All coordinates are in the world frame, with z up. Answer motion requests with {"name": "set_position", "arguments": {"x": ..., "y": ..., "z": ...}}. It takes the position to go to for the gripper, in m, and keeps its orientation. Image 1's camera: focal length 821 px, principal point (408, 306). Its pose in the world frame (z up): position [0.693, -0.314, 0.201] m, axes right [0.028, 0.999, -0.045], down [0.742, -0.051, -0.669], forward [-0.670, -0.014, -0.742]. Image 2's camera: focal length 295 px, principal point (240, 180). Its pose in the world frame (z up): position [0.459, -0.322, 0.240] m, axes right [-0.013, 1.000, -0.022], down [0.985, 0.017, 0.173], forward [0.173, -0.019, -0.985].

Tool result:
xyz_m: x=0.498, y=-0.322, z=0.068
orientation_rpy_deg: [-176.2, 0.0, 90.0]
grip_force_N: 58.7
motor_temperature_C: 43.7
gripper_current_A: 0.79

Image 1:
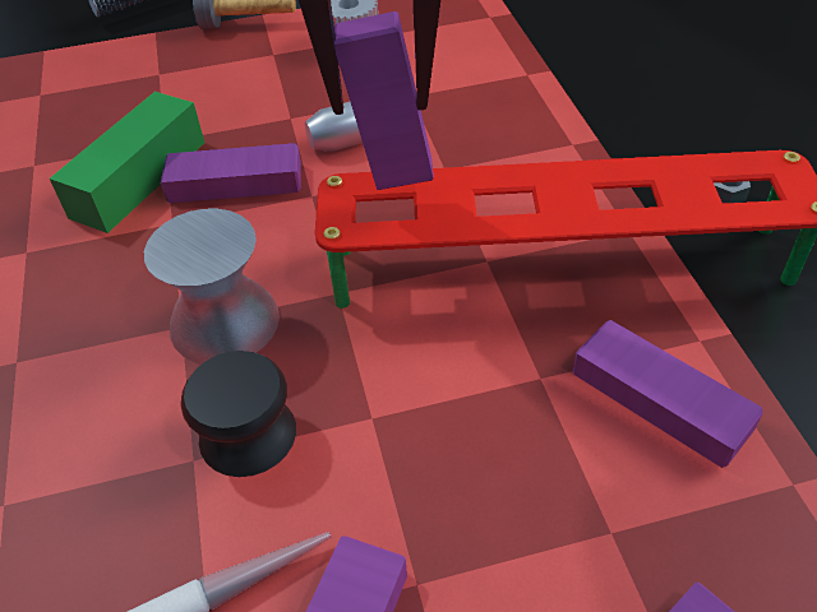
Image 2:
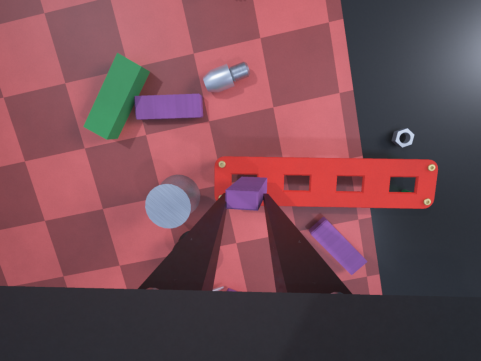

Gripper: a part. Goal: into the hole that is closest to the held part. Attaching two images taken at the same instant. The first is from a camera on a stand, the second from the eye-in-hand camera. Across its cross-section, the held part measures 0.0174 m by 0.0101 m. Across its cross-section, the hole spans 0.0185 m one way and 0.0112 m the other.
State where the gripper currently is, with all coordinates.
x=0.498, y=-0.322, z=0.068
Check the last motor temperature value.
43.7 C
